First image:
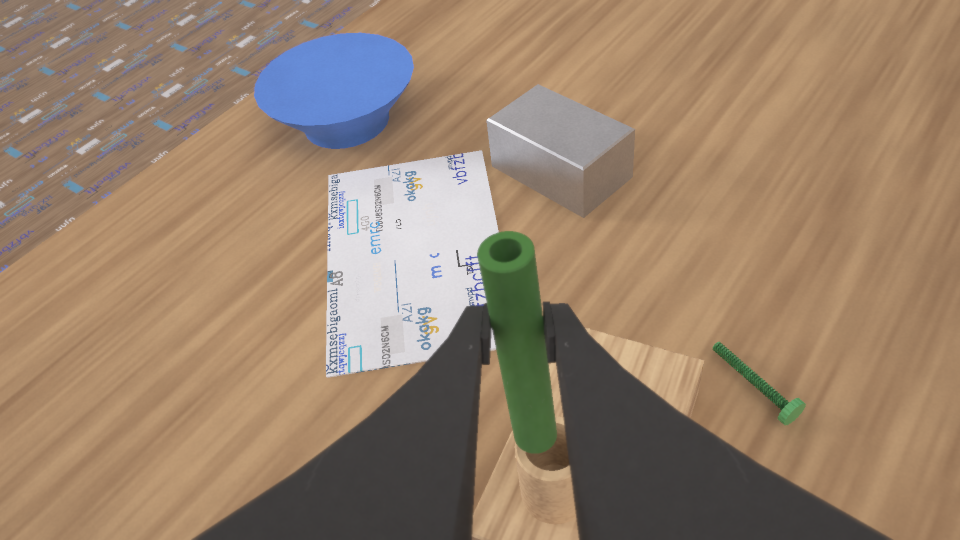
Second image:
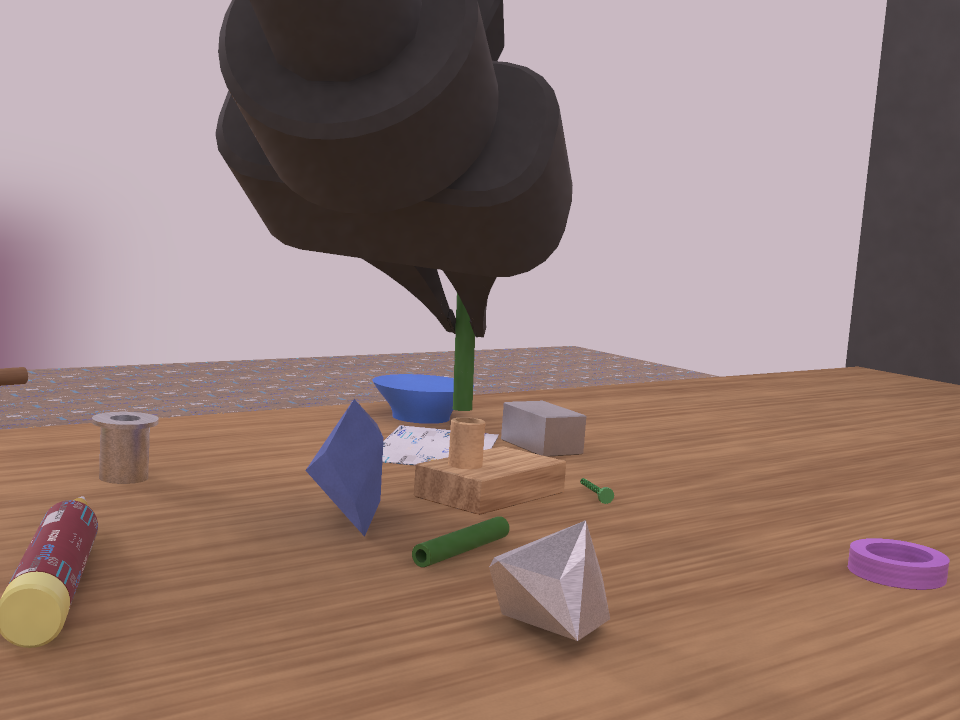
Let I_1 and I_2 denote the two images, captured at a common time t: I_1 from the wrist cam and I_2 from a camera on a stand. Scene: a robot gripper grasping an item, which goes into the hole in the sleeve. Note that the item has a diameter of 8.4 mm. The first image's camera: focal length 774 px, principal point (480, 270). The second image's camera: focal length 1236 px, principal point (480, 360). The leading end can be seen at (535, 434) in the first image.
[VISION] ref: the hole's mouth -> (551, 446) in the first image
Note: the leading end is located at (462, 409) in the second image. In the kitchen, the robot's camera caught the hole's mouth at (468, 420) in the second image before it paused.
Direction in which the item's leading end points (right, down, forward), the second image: [-0.04, 0.99, 0.14]
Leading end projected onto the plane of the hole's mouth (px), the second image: (461, 419)
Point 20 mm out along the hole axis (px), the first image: (547, 389)
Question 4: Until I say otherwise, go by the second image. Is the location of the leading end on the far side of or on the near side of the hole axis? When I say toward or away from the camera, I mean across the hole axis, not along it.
Far side
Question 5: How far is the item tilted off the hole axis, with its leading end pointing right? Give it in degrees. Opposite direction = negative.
2
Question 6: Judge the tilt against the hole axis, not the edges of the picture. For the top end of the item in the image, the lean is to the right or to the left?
left
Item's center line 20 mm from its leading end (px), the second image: (464, 362)
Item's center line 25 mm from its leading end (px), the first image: (523, 358)
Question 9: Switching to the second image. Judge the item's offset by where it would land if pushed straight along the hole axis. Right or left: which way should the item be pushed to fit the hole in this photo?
It should be pushed to the right.
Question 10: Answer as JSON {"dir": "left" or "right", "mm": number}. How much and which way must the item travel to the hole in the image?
{"dir": "right", "mm": 2.8}
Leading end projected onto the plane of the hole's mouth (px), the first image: (536, 445)
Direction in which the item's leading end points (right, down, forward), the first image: [0.14, 0.67, 0.73]
